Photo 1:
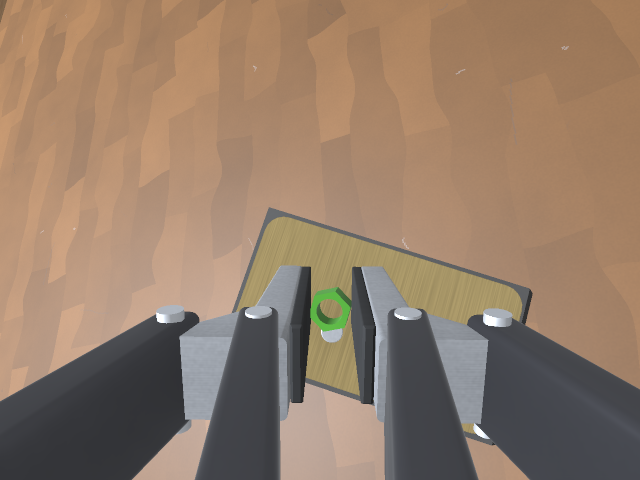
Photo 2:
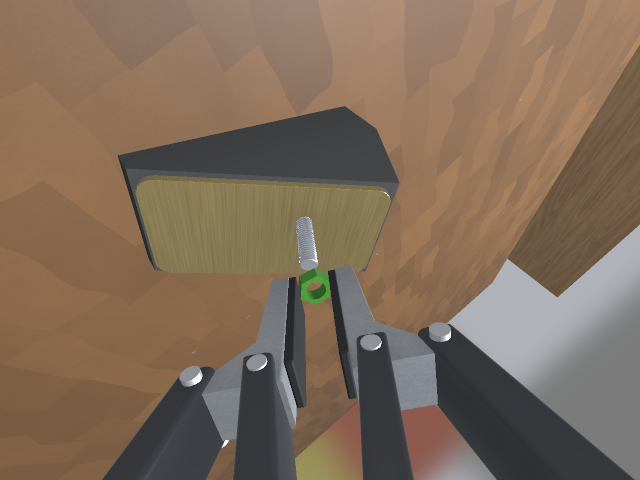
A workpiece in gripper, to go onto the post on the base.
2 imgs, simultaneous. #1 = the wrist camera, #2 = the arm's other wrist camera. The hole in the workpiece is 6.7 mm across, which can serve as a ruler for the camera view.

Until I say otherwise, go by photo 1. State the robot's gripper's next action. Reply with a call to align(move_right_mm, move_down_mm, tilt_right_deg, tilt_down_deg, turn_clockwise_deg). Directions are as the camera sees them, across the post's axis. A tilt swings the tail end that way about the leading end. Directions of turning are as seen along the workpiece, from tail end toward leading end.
align(-0.2, 6.6, 10, -19, 0)
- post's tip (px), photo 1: (331, 331)
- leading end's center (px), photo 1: (332, 306)
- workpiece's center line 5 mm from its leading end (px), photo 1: (329, 311)
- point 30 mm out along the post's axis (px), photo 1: (333, 333)
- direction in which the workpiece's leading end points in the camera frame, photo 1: [0.18, -0.15, 0.97]
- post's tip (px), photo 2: (309, 265)
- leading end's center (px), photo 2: (312, 282)
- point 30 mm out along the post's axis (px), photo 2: (319, 353)
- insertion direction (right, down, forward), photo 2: [-0.11, -0.73, 0.68]
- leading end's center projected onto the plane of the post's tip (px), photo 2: (312, 277)
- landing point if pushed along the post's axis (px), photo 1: (332, 306)
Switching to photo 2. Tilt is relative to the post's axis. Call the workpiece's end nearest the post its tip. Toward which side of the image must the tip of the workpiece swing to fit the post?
Right
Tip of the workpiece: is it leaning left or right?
Left.
